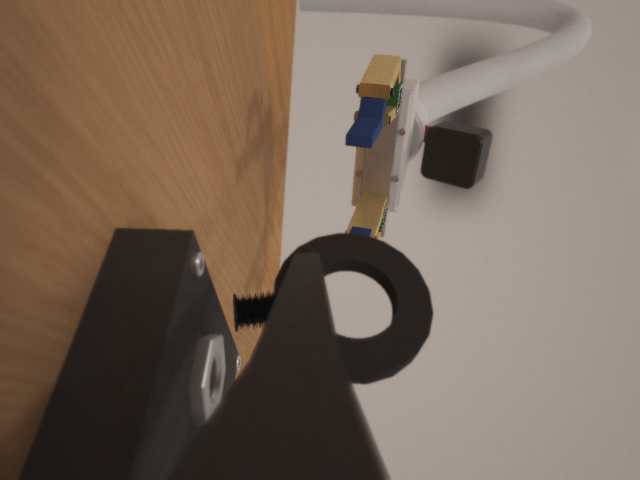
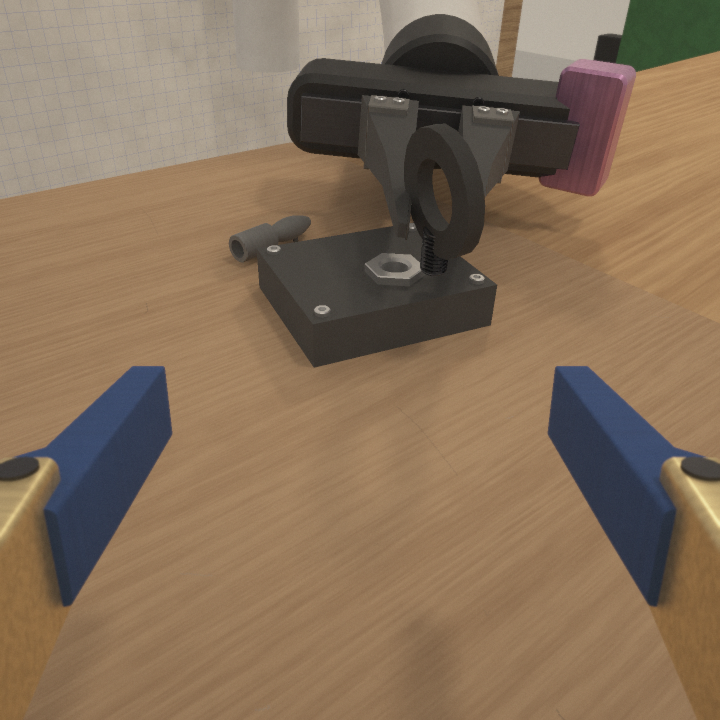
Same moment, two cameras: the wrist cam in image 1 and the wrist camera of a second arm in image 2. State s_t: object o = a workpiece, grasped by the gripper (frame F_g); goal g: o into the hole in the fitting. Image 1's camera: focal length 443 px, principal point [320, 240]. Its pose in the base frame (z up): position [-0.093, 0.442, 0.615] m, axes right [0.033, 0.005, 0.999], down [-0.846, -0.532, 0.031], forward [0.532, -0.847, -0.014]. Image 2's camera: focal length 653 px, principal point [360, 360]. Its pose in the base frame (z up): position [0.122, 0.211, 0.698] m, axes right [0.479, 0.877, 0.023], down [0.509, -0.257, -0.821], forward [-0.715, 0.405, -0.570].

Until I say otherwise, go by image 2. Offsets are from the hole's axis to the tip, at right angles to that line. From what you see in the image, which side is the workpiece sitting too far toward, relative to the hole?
The right
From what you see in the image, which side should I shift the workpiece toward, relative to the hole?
The left
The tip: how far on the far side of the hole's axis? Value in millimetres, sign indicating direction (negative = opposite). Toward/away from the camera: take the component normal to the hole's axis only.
-7.9
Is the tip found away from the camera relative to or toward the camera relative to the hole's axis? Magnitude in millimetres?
Toward, 7.9 mm
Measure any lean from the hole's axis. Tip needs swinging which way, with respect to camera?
Toward the camera.
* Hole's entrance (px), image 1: [215, 377]
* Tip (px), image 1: [233, 312]
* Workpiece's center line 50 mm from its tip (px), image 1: [419, 295]
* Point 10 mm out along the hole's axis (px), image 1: [255, 378]
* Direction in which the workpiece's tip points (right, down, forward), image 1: [-0.98, 0.06, -0.18]
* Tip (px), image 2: [433, 268]
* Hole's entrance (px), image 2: [395, 264]
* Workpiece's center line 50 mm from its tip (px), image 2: [448, 138]
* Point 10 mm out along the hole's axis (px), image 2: [396, 240]
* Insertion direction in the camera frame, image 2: [-0.02, 0.82, 0.57]
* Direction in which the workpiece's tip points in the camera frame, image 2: [-0.01, 0.68, 0.73]
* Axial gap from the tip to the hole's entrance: 3.7 mm
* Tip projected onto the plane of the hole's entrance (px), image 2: [432, 277]
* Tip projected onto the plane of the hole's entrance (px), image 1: [219, 312]
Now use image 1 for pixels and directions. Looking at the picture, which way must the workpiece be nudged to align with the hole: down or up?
Down
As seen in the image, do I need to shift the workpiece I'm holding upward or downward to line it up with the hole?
downward
